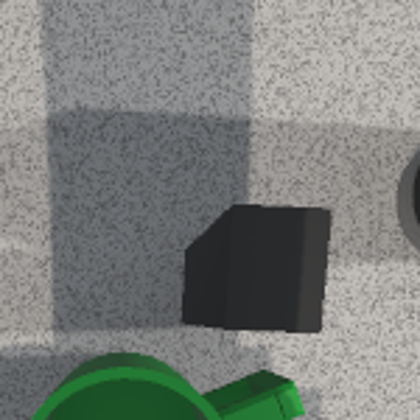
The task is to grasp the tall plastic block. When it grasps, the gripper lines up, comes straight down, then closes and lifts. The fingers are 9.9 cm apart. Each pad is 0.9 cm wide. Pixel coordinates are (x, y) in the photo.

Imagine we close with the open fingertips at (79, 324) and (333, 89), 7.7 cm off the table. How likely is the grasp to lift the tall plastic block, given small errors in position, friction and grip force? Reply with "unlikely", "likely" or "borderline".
unlikely
